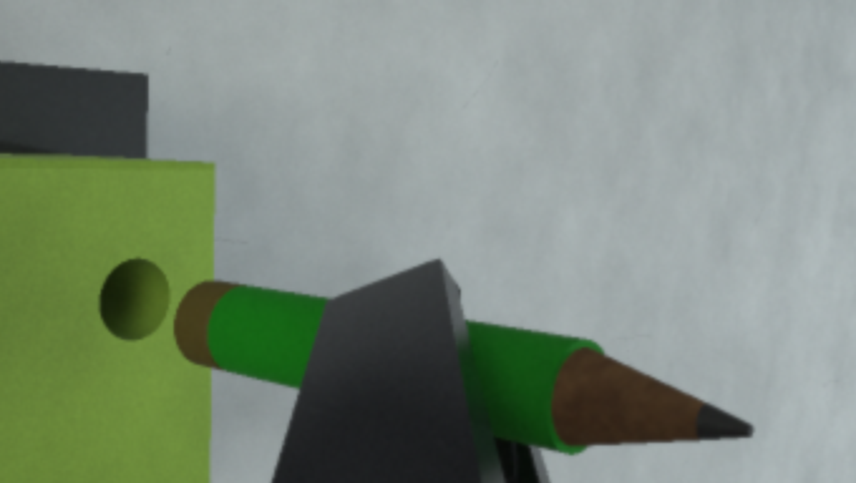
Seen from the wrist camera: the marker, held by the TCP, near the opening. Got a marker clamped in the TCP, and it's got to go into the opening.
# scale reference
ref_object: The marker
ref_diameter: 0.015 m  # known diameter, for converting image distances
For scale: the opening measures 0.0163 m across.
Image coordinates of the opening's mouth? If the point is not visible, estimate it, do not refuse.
[135, 299]
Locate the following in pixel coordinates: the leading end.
[205, 322]
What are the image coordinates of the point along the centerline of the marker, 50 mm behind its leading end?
[421, 365]
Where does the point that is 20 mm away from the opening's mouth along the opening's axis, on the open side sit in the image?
[198, 311]
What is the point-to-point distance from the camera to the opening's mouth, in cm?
22.4 cm
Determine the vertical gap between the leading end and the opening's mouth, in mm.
29.7 mm
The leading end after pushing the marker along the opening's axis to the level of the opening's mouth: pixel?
[109, 302]
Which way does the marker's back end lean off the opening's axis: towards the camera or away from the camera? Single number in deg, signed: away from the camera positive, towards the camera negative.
0
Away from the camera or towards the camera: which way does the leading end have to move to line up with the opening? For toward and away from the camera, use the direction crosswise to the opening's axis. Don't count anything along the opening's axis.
away
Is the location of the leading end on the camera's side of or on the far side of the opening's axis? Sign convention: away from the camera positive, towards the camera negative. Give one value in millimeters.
-5.7
